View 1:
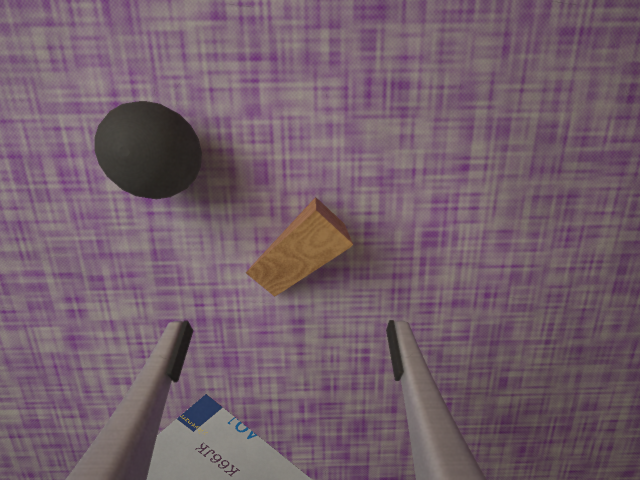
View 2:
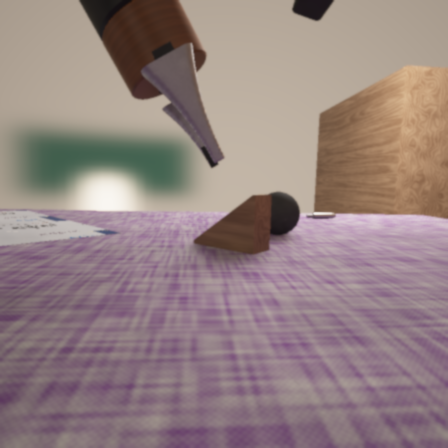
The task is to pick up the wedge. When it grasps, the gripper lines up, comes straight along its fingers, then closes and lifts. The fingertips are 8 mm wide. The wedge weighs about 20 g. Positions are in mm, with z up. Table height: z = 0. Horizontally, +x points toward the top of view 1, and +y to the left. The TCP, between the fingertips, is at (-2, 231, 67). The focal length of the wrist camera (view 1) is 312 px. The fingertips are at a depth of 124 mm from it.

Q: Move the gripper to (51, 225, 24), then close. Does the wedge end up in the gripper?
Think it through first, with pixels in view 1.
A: Open fingertips: (226, 181) and (387, 181)
Their height above the table: 24 mm
Way in: clear.
The fingers overlap it by 25 mm from their tips.
They meet a corner or a slope.
That's too steep for friction to hold.
Answer: No.

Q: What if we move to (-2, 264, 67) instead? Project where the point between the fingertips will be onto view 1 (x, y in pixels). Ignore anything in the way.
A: (207, 325)

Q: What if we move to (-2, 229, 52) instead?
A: (298, 307)

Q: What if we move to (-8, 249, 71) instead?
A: (243, 344)

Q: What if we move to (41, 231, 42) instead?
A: (291, 207)
